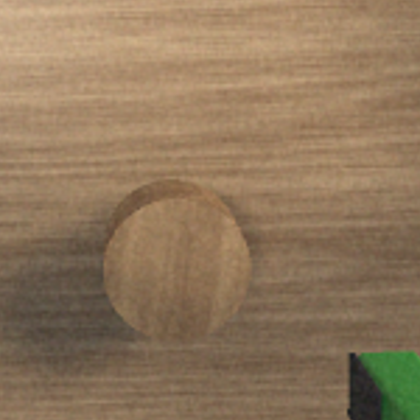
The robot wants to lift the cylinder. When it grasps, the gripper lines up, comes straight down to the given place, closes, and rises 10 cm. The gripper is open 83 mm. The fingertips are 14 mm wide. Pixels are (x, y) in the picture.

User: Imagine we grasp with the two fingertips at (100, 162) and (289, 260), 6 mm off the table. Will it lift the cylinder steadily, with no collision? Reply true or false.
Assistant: true
